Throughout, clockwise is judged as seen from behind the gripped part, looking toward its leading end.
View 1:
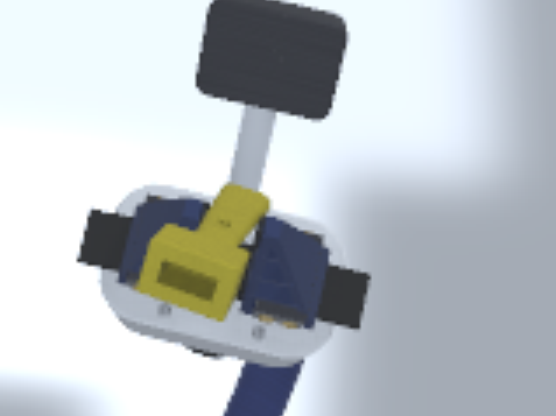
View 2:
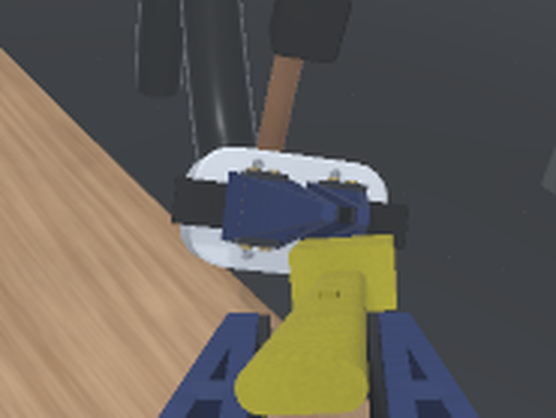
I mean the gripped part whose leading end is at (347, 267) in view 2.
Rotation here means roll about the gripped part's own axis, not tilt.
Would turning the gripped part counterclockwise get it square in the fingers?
No

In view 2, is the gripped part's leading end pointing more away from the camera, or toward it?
Away
